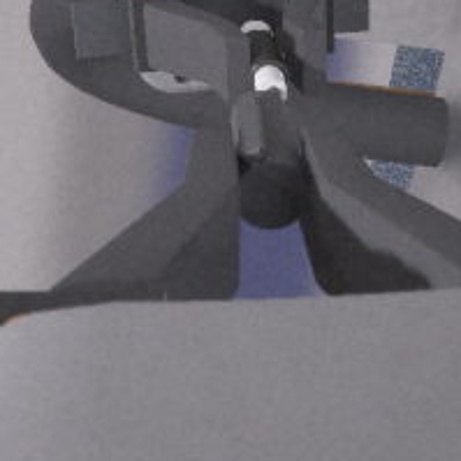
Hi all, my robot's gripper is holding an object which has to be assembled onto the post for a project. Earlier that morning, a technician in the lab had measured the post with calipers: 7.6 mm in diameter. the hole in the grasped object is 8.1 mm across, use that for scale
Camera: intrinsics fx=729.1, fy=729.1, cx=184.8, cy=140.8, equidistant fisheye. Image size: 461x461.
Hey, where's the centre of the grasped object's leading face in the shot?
(260, 117)
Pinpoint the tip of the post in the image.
(276, 103)
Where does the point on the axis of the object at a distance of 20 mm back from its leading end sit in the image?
(266, 158)
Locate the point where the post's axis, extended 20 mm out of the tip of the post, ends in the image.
(286, 134)
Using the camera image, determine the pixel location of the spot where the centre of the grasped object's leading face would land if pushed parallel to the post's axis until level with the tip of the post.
(251, 81)
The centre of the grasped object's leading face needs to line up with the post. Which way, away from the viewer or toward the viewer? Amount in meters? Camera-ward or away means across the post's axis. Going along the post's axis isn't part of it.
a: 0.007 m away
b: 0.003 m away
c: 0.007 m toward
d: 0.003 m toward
a
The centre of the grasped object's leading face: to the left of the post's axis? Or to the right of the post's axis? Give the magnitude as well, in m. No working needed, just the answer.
0.004 m left
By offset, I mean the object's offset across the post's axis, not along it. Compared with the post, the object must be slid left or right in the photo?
Right
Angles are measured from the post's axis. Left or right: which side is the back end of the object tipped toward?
Left
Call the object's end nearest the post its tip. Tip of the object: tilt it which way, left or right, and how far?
1.8° to the left
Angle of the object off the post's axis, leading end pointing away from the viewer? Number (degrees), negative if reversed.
-0.5
